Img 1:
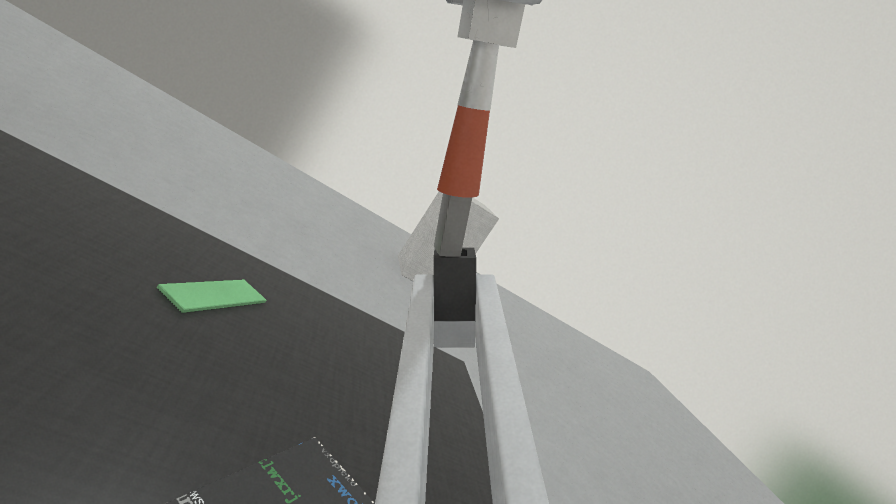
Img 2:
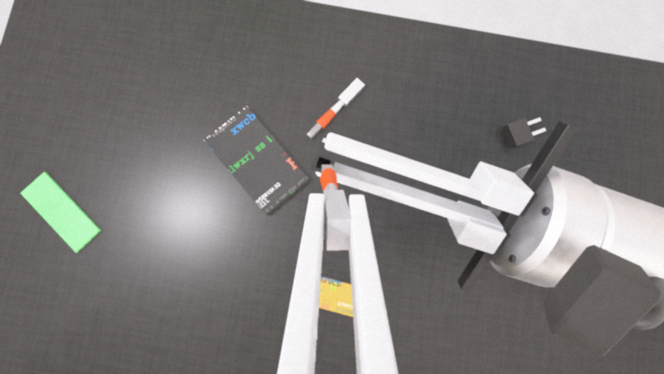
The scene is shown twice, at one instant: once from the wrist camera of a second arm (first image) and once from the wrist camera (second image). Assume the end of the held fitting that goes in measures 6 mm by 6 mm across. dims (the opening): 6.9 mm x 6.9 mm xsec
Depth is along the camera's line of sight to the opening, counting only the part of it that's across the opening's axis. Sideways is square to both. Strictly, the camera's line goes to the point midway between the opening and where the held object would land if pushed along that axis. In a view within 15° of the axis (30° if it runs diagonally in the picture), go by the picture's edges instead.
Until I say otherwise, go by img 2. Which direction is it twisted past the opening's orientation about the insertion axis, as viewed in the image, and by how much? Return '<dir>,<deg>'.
counterclockwise,17
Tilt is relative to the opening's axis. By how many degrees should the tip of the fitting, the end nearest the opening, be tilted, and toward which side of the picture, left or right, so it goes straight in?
8° to the right
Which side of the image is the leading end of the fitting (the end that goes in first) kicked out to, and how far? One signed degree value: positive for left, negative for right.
8°
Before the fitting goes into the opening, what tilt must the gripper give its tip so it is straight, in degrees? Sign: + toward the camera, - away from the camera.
+10°
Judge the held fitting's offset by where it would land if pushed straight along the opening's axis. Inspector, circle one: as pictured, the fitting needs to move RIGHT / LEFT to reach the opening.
Left
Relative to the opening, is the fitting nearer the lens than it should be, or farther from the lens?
Farther
